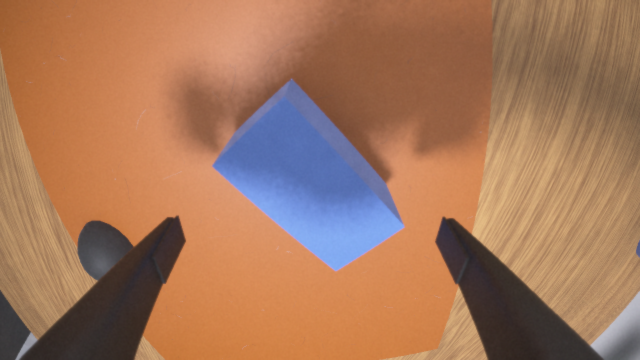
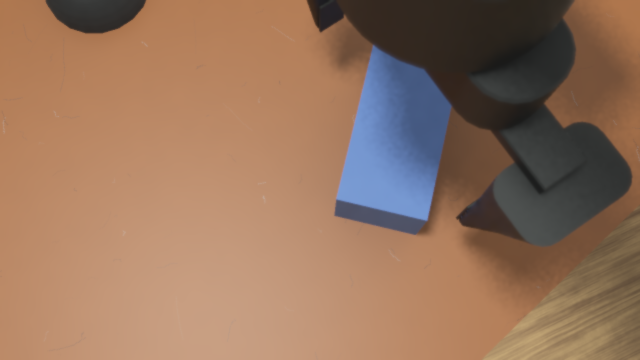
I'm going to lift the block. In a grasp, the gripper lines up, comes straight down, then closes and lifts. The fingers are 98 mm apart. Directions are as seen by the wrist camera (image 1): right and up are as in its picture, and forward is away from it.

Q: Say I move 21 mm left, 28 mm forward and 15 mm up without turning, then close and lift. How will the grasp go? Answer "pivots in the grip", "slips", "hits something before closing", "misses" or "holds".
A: hits something before closing

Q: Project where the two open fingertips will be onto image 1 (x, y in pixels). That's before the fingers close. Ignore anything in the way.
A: [168, 187] and [372, 189]
